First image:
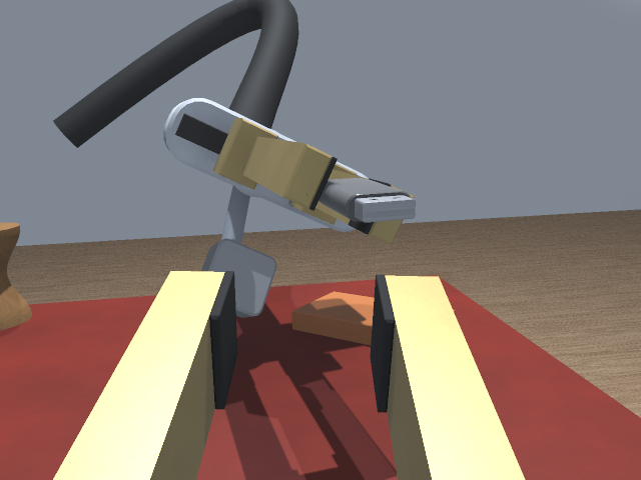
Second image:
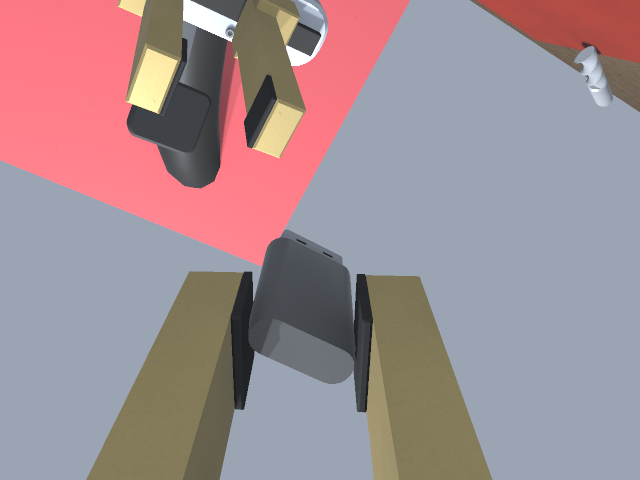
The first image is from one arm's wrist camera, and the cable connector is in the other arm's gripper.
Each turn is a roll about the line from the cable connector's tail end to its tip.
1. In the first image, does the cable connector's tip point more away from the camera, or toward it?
toward
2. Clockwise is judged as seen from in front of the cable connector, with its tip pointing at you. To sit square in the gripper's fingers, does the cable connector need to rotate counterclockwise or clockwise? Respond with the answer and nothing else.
clockwise
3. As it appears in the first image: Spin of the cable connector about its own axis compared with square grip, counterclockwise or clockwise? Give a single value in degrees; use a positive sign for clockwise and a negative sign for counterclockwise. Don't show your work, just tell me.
-27
